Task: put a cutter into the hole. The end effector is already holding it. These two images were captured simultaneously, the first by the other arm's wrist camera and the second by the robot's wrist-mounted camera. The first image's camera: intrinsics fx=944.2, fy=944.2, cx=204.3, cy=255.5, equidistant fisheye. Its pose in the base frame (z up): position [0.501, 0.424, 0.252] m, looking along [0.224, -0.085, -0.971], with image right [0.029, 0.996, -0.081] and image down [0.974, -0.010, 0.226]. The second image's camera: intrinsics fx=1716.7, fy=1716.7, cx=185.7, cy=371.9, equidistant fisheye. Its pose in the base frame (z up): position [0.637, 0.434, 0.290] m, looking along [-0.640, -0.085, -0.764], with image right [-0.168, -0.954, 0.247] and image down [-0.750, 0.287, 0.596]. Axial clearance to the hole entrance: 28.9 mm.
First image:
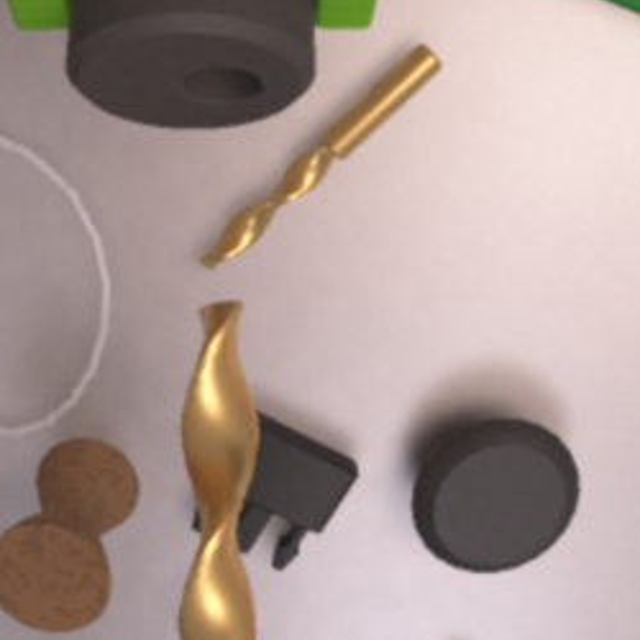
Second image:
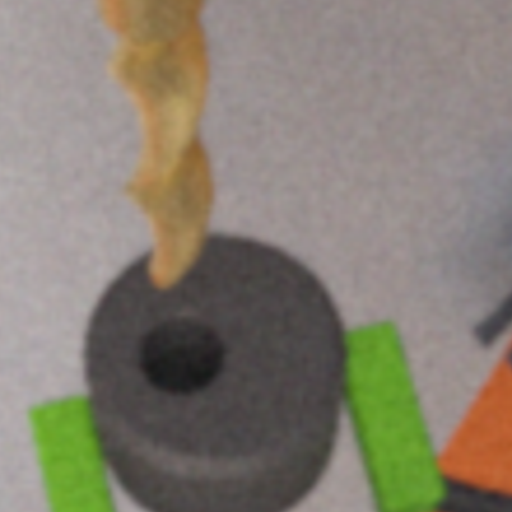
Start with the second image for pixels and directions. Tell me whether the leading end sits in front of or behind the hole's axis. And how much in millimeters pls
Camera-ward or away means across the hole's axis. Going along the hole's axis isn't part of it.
0.5 mm in front

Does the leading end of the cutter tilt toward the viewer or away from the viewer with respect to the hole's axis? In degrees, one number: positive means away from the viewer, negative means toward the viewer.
0

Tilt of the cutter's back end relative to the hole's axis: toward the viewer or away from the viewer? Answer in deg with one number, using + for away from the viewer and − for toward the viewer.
0

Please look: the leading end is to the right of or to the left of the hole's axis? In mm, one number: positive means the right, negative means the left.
0.0
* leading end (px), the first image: [220, 307]
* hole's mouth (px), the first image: [222, 86]
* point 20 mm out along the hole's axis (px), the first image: [221, 236]
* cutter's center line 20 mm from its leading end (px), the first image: [219, 476]
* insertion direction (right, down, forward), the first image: [0.01, -0.97, 0.26]
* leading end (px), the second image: [173, 250]
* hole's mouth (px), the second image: [182, 354]
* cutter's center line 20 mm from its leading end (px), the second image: [164, 156]
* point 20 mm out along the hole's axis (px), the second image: [175, 282]
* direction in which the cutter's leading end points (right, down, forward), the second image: [0.03, 0.38, 0.92]
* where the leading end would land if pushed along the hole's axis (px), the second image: [182, 357]
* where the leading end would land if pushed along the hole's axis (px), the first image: [222, 85]
